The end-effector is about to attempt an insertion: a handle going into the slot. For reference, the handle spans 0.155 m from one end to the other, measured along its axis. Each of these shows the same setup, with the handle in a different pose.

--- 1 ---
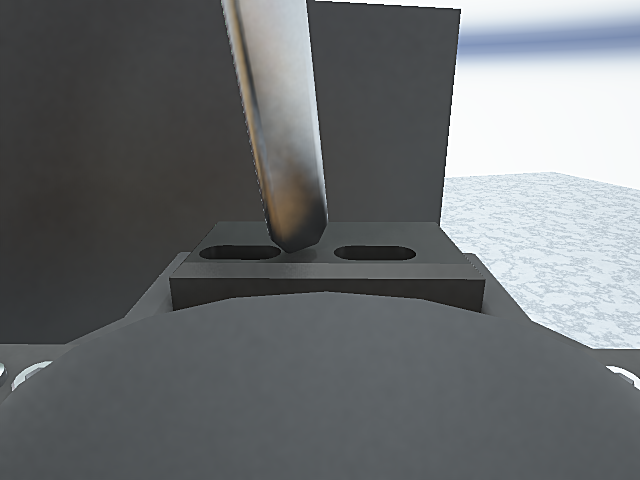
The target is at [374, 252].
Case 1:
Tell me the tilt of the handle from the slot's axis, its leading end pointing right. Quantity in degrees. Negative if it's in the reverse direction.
5

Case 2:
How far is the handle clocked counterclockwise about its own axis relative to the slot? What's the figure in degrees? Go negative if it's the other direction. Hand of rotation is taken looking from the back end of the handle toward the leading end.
27

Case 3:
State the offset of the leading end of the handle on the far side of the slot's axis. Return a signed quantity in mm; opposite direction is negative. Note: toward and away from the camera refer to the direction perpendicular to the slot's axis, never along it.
0.8

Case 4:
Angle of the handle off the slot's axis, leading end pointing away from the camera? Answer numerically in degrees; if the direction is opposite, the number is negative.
16

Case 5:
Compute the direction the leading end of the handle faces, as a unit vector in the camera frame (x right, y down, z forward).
[0.10, 0.82, 0.56]

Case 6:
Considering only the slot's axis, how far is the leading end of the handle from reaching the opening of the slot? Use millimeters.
1.0 mm

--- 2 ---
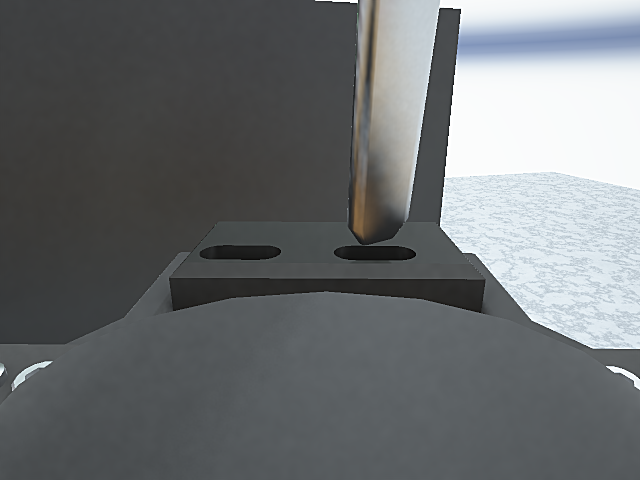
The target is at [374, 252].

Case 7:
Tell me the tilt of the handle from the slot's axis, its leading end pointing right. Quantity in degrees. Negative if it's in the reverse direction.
-2

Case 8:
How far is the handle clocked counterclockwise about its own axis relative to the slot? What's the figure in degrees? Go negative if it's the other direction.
24

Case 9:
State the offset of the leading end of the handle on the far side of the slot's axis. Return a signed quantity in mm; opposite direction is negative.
-1.8

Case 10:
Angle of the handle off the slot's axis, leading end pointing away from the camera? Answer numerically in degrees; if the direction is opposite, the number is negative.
16

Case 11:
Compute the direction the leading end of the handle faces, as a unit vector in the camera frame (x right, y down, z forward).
[0.00, 0.82, 0.57]

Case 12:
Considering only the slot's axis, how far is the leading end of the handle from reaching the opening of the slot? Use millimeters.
3.5 mm

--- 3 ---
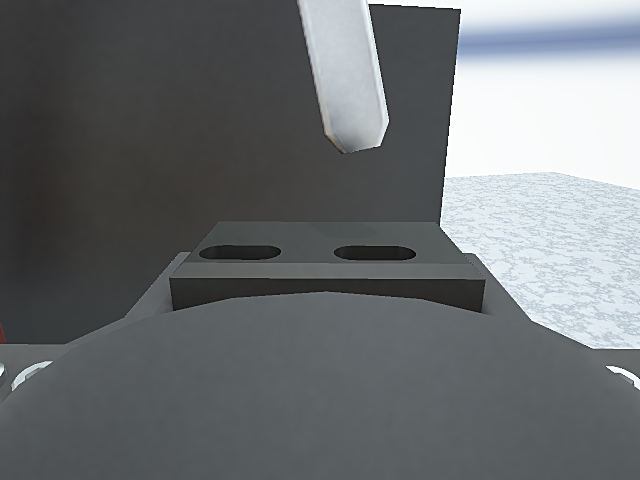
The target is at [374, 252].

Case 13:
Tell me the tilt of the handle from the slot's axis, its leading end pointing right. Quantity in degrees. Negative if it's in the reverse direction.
13

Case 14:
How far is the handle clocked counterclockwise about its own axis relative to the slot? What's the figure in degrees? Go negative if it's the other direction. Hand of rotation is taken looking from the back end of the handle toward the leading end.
1

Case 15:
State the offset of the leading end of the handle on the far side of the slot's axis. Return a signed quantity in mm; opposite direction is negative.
2.6

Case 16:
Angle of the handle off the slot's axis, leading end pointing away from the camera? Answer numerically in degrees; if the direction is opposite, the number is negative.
-8

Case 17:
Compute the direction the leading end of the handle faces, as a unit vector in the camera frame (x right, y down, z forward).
[0.21, 0.96, 0.16]

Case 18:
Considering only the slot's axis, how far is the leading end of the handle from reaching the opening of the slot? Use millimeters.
19.2 mm

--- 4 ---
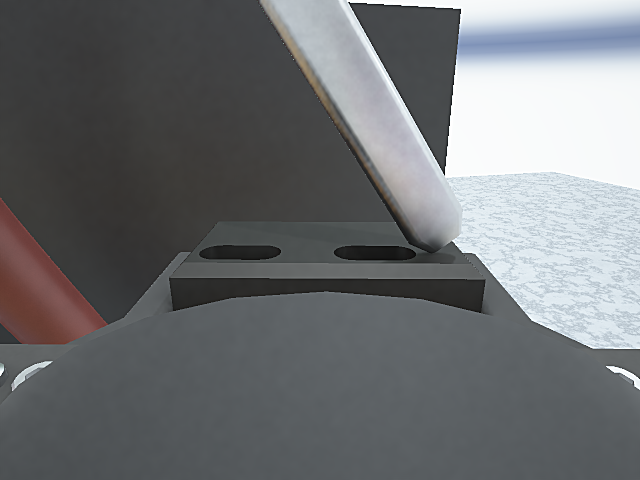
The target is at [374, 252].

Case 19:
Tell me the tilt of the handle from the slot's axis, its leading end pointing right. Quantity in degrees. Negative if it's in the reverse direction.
32

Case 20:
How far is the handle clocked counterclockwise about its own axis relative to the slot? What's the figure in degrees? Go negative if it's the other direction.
13

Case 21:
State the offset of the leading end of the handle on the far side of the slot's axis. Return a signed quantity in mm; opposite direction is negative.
3.2

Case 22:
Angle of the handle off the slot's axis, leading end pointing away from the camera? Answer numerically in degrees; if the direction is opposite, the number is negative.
10

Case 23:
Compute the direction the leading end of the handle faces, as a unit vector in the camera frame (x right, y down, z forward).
[0.55, 0.78, 0.30]

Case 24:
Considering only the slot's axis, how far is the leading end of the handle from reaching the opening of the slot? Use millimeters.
2.1 mm
